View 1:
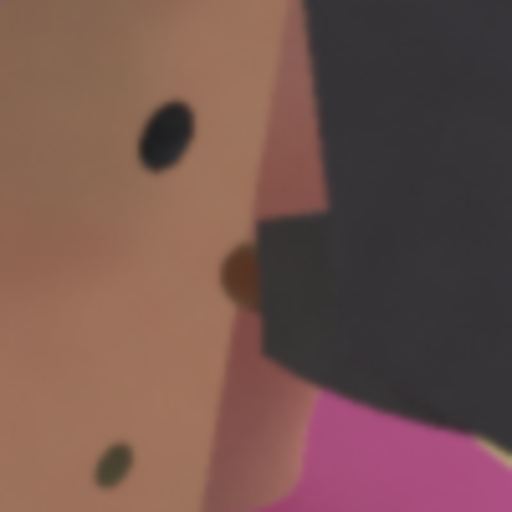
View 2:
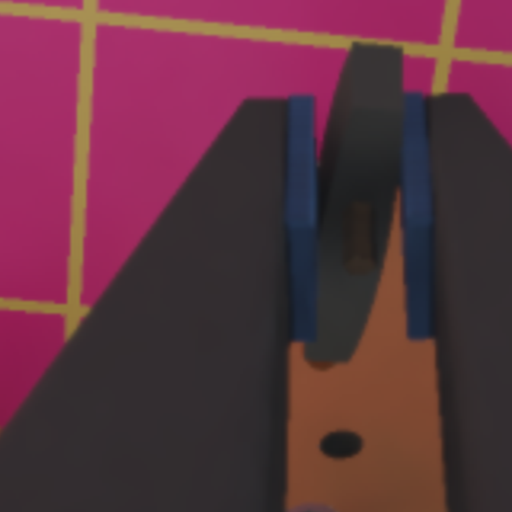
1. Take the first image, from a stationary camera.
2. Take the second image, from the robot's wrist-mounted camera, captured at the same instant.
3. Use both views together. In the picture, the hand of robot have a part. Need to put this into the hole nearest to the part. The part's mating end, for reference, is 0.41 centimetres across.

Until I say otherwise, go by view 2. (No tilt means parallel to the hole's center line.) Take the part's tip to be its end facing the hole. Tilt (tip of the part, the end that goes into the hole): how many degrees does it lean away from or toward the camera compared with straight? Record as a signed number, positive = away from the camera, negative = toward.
19°
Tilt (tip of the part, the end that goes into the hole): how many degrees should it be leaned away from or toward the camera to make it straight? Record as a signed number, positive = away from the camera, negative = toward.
-19°
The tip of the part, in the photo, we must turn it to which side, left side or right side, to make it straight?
right
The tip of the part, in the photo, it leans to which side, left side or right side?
left
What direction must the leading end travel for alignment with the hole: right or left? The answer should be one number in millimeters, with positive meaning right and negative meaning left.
1.3
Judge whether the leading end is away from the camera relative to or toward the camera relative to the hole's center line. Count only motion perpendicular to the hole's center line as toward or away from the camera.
Away
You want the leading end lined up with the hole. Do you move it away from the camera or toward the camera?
Toward
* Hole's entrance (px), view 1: (166, 136)
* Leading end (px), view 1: (241, 273)
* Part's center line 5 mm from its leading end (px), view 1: (291, 282)
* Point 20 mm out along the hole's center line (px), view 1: (416, 269)
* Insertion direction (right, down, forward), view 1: [-0.66, -0.39, 0.64]
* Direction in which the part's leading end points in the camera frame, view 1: [-0.52, -0.11, 0.85]
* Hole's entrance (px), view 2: (341, 444)
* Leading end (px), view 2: (320, 358)
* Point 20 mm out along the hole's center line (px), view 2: (327, 280)
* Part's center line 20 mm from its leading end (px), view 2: (345, 237)
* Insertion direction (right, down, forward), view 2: [0.07, 0.87, 0.49]
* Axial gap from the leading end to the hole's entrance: 6.0 mm
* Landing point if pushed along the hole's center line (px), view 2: (325, 405)
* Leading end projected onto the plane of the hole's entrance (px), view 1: (170, 234)
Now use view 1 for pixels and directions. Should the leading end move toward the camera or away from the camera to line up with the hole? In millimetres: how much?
4.6 mm toward
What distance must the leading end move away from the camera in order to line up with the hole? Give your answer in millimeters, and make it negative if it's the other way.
-4.6
